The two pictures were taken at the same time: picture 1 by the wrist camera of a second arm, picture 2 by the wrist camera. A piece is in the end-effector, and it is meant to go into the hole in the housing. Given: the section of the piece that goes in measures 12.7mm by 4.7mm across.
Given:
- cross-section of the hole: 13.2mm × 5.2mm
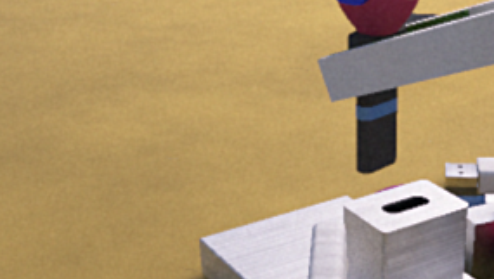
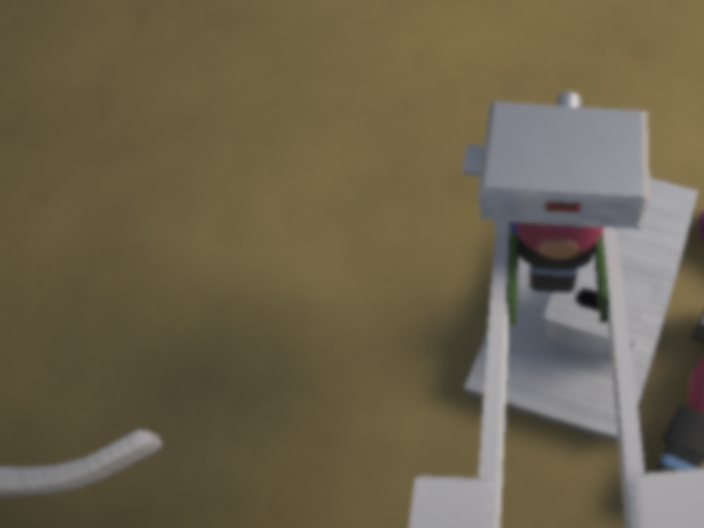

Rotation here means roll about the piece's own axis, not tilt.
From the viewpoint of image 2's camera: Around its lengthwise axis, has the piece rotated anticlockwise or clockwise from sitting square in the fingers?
Clockwise
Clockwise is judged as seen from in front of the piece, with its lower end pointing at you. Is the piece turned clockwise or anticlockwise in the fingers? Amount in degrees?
Anticlockwise, 5°
